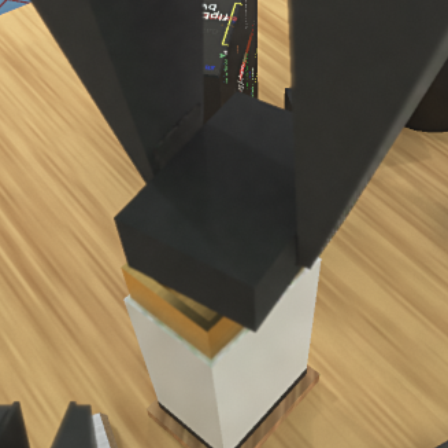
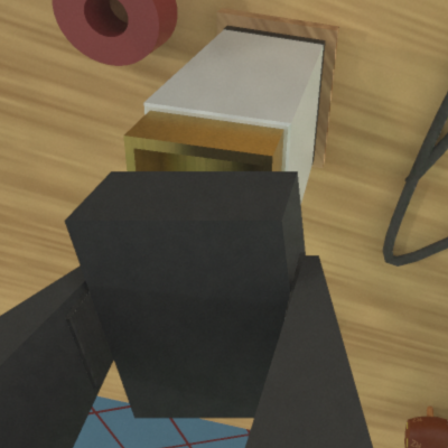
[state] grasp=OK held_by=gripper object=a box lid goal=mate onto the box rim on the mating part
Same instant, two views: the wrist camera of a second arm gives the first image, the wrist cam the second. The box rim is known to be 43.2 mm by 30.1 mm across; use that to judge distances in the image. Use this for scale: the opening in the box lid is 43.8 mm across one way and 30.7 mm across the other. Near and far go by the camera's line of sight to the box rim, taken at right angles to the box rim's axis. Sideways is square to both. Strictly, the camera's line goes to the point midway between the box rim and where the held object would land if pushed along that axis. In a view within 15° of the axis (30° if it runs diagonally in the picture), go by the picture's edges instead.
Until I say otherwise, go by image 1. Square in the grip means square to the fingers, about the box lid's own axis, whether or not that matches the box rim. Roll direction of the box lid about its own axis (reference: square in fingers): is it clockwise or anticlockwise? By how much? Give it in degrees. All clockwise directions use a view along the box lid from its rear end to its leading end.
0 degrees
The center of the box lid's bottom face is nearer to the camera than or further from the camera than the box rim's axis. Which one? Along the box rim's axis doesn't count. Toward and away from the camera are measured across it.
nearer
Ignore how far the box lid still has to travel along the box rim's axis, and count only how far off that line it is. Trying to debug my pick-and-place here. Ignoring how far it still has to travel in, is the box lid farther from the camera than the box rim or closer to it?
Closer
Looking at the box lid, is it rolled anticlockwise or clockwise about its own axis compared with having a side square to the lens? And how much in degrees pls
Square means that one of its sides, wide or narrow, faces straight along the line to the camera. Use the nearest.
33 degrees clockwise
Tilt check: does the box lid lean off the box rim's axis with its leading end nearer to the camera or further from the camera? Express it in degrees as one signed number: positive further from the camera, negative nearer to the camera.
0
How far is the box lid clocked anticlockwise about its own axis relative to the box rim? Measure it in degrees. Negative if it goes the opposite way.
9
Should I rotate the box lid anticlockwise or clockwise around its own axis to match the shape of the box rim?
clockwise
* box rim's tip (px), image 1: (221, 246)
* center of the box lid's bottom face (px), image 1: (246, 229)
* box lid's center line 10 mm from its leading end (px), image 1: (245, 199)
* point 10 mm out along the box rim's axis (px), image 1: (219, 220)
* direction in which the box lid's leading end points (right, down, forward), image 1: [0.02, 0.54, 0.84]
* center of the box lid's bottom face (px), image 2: (224, 271)
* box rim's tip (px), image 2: (200, 231)
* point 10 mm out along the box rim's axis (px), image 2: (185, 259)
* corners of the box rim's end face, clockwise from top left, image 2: (123, 135), (272, 156), (264, 311), (138, 296)
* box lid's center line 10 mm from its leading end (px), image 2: (210, 305)
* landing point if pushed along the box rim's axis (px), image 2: (239, 235)
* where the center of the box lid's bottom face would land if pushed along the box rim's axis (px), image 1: (247, 262)
